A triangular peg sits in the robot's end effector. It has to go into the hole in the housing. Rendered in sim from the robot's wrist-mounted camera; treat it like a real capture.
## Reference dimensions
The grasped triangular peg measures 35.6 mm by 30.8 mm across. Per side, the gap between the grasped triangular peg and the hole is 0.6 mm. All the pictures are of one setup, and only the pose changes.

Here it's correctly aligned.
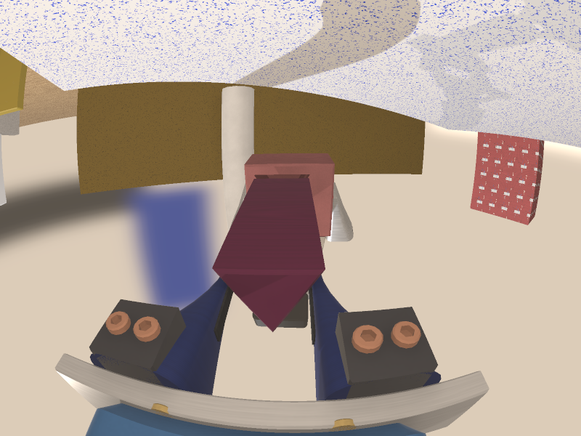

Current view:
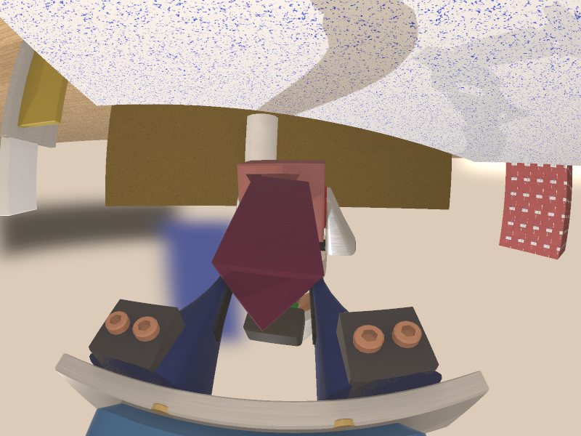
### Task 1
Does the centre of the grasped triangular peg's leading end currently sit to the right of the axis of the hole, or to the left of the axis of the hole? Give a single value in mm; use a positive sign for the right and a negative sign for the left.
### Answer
6.0
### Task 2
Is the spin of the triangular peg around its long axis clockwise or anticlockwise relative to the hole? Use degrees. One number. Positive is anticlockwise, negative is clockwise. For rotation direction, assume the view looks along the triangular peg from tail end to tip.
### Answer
-8.3
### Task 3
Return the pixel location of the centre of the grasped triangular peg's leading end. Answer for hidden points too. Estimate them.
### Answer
(279, 192)
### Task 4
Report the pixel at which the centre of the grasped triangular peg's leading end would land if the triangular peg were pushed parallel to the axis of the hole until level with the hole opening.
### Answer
(281, 191)

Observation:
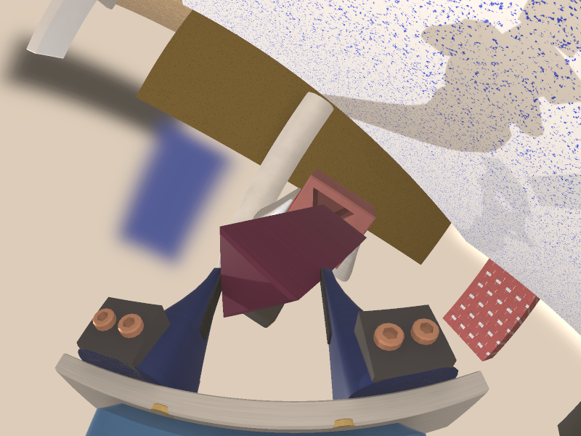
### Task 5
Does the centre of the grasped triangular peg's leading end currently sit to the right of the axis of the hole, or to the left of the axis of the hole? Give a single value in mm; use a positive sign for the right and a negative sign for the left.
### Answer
10.8
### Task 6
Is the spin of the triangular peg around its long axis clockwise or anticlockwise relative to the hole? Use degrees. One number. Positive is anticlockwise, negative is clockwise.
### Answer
1.2
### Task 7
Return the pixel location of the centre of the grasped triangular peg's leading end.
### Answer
(336, 232)
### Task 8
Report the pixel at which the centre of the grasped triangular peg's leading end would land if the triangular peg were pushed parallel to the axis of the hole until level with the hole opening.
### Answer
(339, 217)
